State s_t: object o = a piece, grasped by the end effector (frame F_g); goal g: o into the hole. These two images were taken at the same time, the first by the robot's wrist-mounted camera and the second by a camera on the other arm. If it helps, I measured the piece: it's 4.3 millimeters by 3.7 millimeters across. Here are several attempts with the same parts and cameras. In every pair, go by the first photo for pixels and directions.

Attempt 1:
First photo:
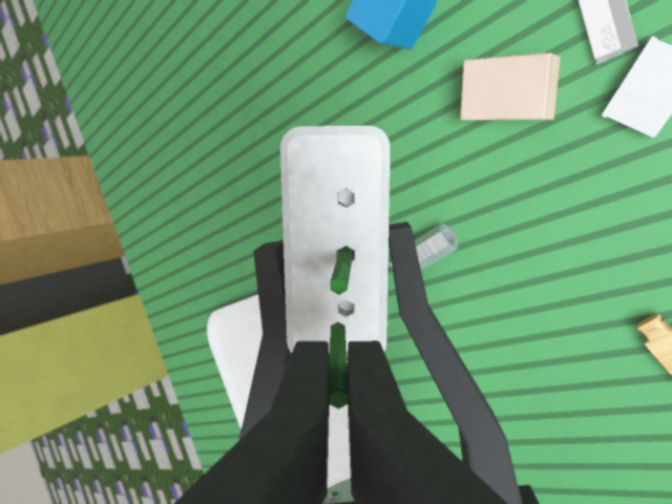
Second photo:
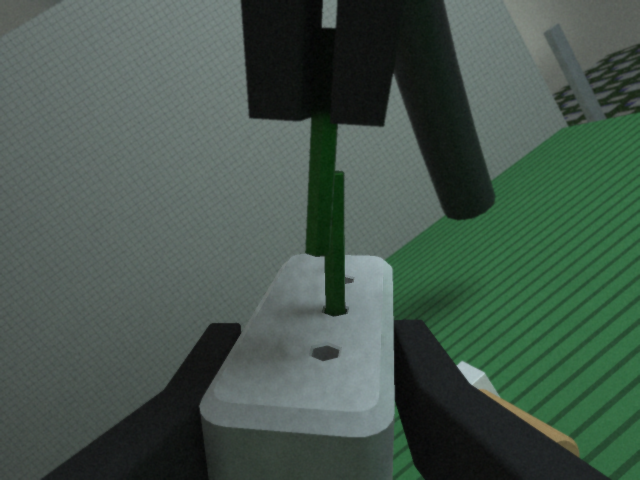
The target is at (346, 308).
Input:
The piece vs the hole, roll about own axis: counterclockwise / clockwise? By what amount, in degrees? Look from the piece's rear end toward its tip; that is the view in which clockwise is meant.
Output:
0.0°
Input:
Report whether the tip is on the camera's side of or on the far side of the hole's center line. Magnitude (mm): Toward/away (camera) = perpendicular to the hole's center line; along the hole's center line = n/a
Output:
Camera's side, 0.9 mm
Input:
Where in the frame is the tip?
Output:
(337, 329)
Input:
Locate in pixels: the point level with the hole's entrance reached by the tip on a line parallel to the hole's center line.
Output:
(342, 305)
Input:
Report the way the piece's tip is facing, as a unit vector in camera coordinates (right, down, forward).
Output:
[0.00, -0.23, 0.97]
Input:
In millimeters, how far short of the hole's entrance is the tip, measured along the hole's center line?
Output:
17.2 mm

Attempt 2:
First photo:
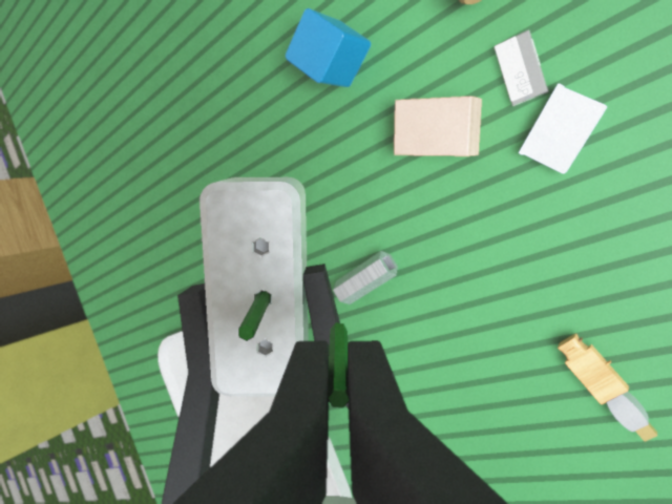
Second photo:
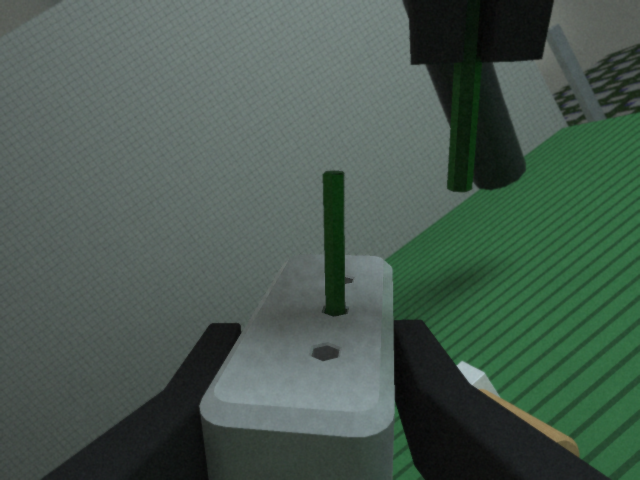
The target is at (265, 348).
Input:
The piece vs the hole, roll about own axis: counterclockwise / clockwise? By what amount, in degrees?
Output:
Counterclockwise, 23.7°
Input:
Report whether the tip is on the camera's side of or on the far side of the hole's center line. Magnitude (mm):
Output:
Camera's side, 19.4 mm
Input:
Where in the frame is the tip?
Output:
(338, 329)
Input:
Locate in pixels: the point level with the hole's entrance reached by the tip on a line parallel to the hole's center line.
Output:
(338, 299)
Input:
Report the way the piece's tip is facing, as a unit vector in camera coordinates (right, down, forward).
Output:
[0.01, -0.23, 0.97]
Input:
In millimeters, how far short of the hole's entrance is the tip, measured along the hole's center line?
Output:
24.6 mm
